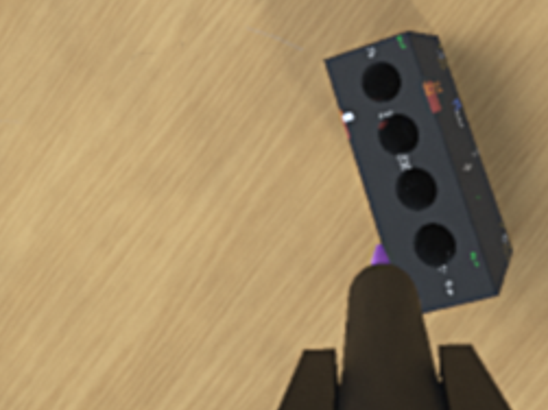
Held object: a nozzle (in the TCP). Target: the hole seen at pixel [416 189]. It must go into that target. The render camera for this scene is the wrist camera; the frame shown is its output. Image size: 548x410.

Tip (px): (379, 247)
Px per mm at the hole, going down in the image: 3.6

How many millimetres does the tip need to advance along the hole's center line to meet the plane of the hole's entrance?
Can't tell exactly when looking along the axis: probably 38 to 63 mm. A side view would settle it.
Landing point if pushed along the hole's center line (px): (413, 214)
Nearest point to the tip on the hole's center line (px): (382, 216)

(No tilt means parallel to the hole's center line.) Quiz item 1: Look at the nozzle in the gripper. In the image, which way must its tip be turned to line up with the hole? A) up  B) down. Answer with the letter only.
A

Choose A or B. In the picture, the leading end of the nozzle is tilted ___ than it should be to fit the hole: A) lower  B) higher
A

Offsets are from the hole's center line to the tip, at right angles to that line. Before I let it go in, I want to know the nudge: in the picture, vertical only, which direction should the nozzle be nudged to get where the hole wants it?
Up

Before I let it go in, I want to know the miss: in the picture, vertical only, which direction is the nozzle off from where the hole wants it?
Down

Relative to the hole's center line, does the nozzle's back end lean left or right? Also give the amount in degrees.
Right, 14°

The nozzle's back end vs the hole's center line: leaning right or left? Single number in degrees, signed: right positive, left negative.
+14
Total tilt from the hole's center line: 14°
